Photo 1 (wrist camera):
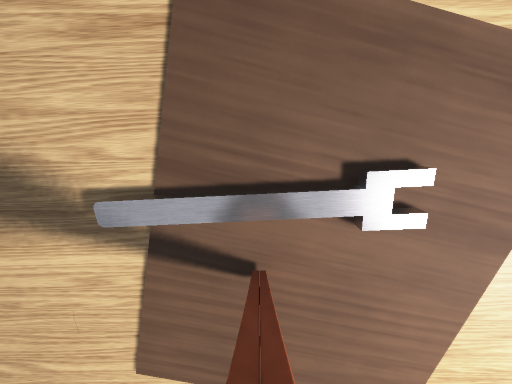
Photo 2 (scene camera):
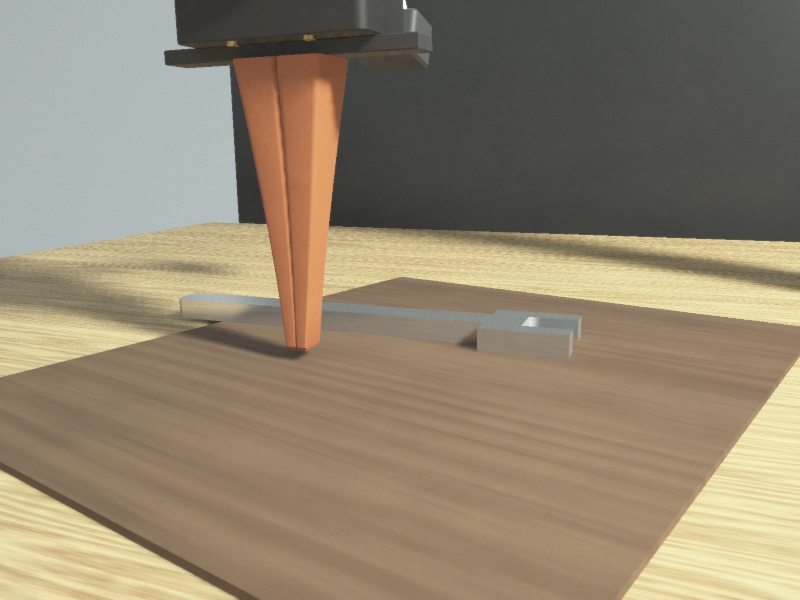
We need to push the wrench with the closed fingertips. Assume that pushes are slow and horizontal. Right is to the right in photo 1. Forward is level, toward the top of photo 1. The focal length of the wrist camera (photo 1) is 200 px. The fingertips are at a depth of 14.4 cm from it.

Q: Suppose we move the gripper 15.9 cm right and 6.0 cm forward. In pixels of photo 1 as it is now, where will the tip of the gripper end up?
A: (508, 197)

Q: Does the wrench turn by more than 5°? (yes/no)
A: no

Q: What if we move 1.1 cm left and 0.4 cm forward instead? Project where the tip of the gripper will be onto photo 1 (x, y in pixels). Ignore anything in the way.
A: (243, 271)

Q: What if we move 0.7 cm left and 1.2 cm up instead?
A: (248, 288)
